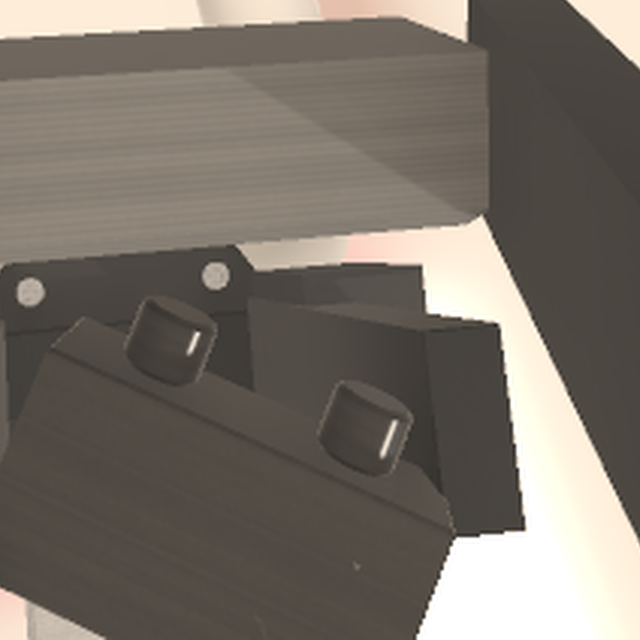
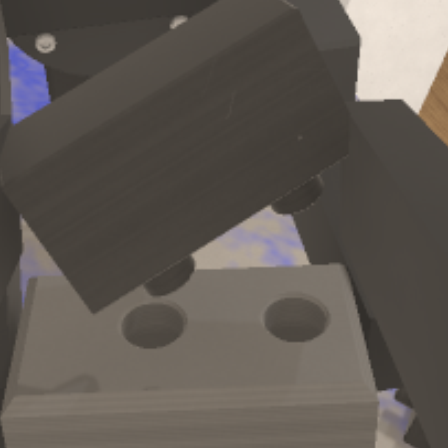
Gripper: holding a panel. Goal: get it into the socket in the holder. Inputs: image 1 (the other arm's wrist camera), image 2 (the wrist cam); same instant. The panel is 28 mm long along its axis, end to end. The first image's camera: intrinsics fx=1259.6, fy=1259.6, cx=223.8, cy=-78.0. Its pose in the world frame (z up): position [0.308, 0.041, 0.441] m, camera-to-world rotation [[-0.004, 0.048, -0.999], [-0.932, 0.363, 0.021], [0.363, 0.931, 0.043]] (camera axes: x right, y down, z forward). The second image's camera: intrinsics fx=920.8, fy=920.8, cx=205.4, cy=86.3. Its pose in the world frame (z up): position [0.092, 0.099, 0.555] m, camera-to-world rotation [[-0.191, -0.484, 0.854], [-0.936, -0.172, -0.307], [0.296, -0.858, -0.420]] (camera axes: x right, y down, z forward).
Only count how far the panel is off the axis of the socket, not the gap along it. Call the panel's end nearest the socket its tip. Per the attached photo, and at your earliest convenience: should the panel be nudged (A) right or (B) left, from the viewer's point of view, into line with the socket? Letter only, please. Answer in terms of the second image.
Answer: B
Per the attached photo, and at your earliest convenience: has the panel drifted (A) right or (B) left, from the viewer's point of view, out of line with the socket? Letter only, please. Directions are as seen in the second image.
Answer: A
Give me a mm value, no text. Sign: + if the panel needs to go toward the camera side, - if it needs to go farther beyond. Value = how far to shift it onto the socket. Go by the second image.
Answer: 1
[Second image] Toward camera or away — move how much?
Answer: 1 mm toward the camera.
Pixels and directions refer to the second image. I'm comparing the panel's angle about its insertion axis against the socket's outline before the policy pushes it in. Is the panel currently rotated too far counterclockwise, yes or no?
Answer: Yes.
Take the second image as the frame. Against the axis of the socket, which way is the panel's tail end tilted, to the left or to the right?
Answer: Left
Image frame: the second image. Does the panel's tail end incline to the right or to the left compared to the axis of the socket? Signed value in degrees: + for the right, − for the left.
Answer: -25
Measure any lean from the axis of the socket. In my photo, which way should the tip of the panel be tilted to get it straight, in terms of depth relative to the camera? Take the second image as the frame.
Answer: Away from the camera
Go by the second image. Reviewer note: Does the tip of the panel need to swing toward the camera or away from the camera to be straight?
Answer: The tip needs to swing 2° away from the camera.
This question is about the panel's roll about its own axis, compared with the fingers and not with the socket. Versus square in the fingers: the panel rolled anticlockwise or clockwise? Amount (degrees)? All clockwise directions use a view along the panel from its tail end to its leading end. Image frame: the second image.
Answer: Anticlockwise, 16°
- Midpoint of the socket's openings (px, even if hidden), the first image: (252, 208)
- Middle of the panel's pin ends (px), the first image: (278, 352)
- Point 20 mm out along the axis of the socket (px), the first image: (259, 411)
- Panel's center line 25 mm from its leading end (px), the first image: (180, 601)
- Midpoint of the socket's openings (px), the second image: (223, 319)
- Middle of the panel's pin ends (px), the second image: (235, 237)
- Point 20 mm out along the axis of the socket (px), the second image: (220, 206)
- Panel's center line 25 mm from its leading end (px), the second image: (147, 91)
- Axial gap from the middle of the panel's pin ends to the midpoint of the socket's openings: 14 mm
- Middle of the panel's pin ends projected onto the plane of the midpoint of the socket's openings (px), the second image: (236, 314)
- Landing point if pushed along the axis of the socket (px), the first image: (273, 209)
